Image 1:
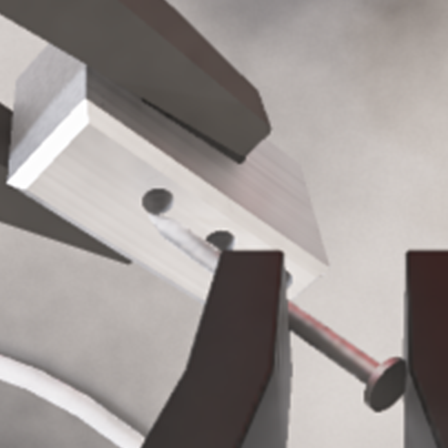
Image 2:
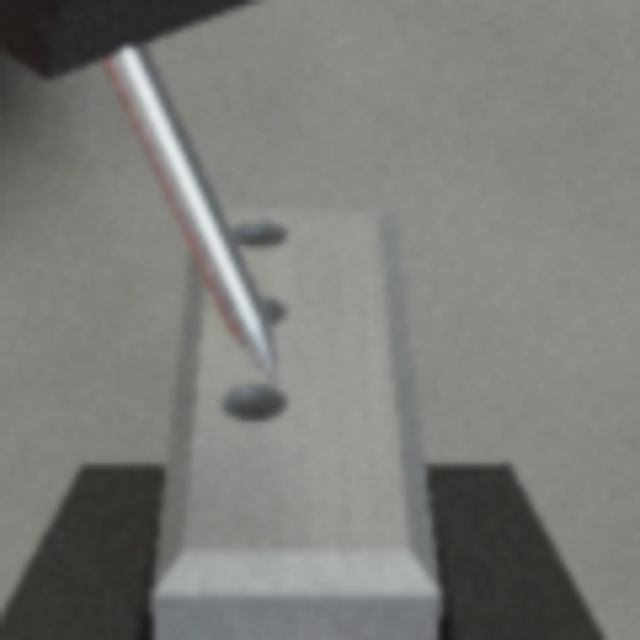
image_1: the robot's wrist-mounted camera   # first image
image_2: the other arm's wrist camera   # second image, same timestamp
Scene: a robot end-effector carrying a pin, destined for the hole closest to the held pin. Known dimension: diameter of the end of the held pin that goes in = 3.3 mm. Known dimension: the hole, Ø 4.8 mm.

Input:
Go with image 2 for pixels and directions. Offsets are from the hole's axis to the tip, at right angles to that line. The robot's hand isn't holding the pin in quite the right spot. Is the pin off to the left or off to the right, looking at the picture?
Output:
It's off to the right.
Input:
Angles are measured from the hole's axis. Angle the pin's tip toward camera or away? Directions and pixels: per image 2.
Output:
away
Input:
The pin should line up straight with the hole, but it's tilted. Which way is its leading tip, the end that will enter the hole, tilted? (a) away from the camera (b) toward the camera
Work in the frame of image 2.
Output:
b
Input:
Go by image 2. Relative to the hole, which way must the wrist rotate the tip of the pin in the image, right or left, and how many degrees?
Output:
Left, 24 degrees
